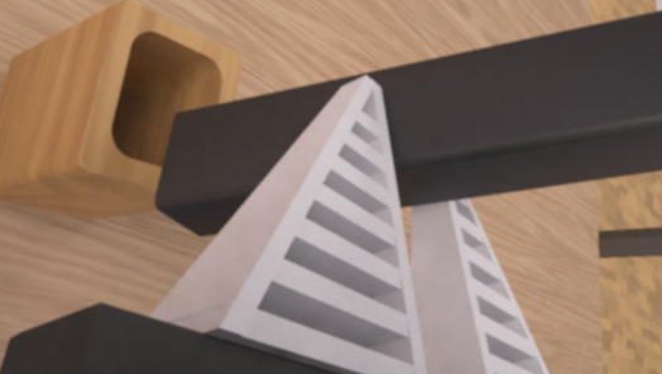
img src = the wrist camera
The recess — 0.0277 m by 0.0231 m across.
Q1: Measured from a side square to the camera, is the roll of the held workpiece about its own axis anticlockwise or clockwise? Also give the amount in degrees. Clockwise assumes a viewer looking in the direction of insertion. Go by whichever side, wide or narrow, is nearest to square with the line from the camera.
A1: clockwise, 32°
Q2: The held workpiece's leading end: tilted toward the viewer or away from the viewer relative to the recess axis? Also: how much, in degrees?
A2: toward, 19°
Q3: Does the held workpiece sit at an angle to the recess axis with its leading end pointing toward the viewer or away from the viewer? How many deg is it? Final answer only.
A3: toward, 19°
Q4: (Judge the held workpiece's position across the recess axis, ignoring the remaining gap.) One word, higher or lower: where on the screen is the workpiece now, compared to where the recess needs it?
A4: lower
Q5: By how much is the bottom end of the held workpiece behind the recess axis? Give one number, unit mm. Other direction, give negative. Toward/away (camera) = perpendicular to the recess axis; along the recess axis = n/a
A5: -7.6
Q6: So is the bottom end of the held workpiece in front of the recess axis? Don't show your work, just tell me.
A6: yes
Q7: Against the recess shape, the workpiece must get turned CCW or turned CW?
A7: CCW
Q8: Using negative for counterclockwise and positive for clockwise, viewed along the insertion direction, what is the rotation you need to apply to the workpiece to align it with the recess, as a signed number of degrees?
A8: -9°
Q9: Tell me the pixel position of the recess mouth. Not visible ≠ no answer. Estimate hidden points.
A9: x=172, y=103
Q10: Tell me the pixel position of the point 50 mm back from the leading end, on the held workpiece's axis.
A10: x=440, y=130
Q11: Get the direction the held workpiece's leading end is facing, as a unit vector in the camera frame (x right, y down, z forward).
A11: [-0.94, 0.18, 0.28]
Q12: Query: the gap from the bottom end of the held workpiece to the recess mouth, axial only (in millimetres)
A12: 10.2 mm
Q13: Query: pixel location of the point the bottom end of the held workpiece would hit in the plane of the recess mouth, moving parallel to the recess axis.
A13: x=158, y=180
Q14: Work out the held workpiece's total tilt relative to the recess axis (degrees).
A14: 20°
